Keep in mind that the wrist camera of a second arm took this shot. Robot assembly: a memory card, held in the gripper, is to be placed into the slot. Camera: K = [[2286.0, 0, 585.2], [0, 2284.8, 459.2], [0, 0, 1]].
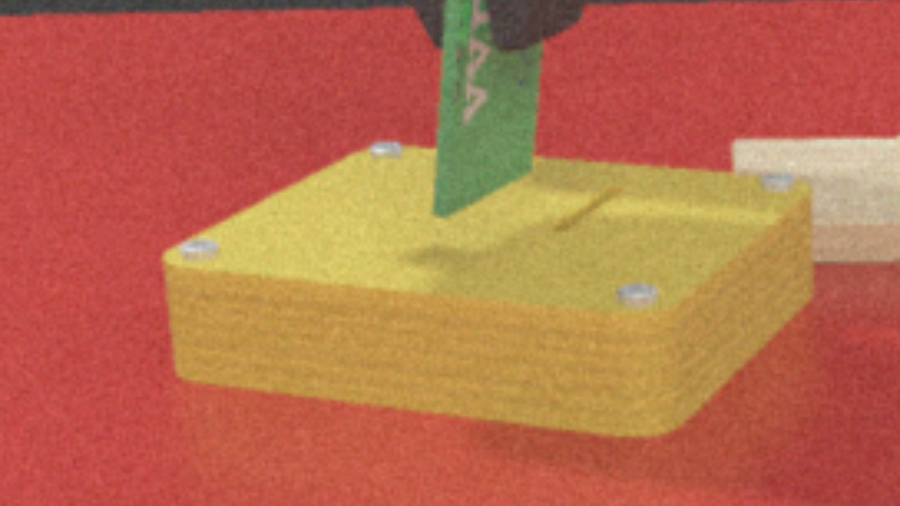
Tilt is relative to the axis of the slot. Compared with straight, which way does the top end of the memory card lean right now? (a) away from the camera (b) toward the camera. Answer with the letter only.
b
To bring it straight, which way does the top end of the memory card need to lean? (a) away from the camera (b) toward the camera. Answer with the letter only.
a
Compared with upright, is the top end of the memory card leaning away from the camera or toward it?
toward
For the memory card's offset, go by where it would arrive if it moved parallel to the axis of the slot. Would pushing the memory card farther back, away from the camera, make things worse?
No
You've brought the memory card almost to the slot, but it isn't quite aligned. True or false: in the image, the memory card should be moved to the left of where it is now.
False
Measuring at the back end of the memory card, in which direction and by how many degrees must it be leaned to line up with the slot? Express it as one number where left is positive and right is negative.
+7°
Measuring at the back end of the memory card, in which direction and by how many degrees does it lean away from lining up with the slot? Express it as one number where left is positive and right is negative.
-7°
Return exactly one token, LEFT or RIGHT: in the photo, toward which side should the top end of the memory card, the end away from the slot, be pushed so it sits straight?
LEFT
